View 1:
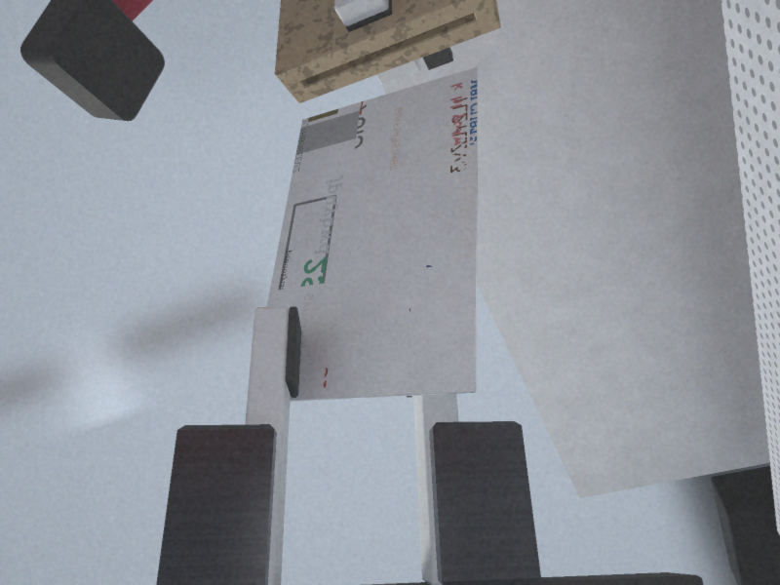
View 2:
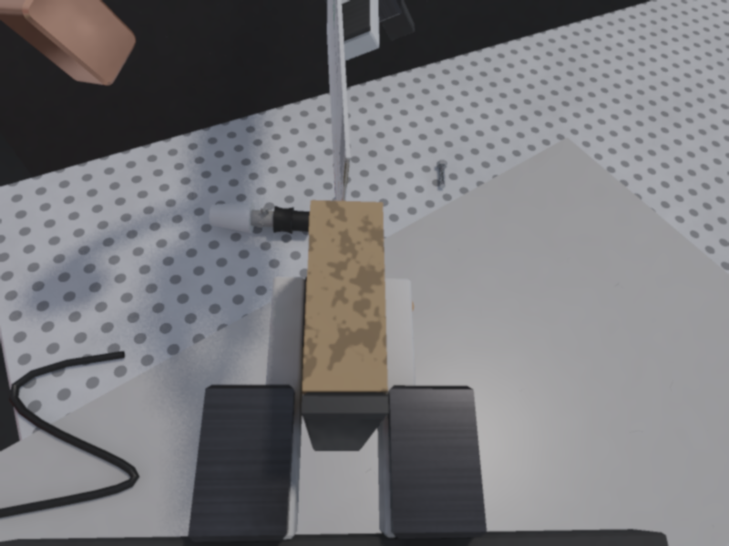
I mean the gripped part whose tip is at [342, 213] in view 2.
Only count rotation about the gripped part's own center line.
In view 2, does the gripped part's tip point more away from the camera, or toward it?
toward
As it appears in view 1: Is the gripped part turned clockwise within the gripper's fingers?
no
